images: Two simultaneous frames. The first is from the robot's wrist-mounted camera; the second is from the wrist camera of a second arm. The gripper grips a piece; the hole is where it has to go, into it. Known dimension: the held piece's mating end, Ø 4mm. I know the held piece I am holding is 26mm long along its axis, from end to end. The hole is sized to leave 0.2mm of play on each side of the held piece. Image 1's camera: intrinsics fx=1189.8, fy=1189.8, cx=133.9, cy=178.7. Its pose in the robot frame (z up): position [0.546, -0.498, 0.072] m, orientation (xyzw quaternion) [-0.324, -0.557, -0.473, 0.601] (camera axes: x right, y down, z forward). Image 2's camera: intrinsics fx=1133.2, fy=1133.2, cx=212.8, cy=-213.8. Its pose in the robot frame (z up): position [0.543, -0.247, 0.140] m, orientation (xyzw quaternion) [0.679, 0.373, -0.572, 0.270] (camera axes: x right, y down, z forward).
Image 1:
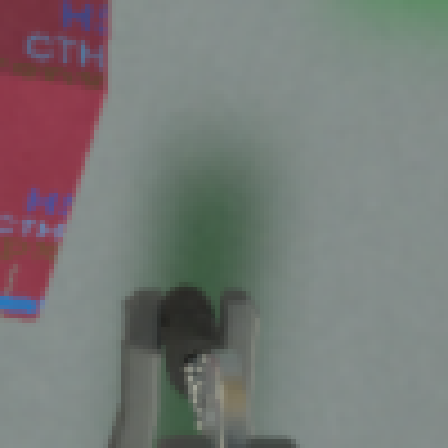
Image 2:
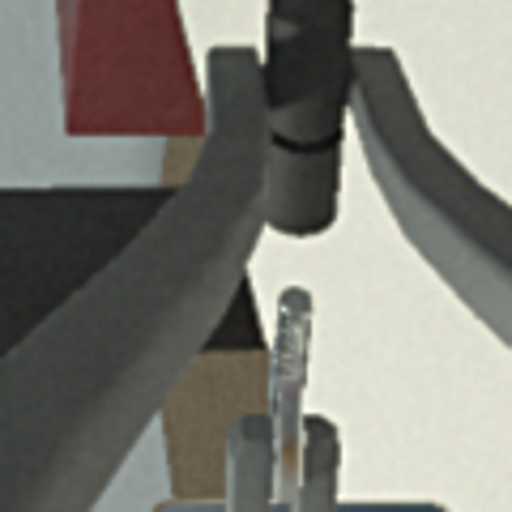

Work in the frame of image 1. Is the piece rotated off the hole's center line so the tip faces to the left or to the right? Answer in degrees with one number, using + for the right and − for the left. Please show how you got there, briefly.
Tip at (202, 372)
10 mm back along its center line: (213, 408)
If it were straight, that would be at (211, 408)
The difference has a component of 1.4 px to the right
At about 10.01 px/mm, that's 1.4 / 10.01 = 0.1 mm
Its tail end leans asin(0.1 / 10) = 1° that way, so its tip points to the left
So: -1
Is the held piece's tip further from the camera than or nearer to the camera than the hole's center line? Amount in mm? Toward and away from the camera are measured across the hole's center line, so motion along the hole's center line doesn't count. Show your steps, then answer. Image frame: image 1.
Image 1: tip at (202, 372), hole at (198, 369)
Image 2: tip at (295, 298), hole at (297, 207)
Let g be the gap along the axis, d the offset away from image 1's camera, and s the offset to the right in image 1
s ≈ 0.4 mm
In image 1 it looks 0.4 mm out along the axis: 0.36 g + 0.93 d = 0.4
In image 2 it looks 9.3 mm out along the axis: 0.74 g + 0.66 d - 0.08 s = 9.3
Solving: g = 18.7 mm, d = -6.8 mm
So: 6.8 mm nearer
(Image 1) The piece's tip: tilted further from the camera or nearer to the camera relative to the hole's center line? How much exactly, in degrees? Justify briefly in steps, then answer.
If it were straight, the piece would be seen about 22° from end-on
It's seen about 22° from end-on
Its tail end leans 22 - 22 = 0°
So: 0°
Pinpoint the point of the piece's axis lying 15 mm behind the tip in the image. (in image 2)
(287, 399)
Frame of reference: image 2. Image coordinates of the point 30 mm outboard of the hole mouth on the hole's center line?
(282, 429)
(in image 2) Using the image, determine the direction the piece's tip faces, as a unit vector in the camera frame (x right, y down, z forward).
[0.04, -0.93, -0.37]
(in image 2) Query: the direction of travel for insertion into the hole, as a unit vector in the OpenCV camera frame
[0.02, -0.93, -0.37]
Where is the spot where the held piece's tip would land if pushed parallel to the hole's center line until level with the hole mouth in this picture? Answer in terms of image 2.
(305, 160)
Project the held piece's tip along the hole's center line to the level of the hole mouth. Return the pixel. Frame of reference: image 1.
(189, 317)
